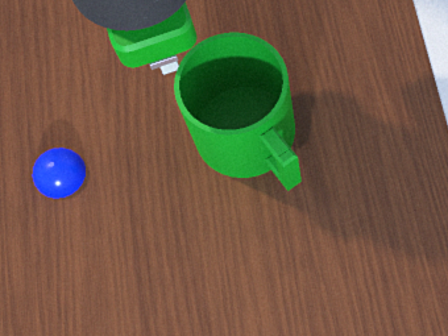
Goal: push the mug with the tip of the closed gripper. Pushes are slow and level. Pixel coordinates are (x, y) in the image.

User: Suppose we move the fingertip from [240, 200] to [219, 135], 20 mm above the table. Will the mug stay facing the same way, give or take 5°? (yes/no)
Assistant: no
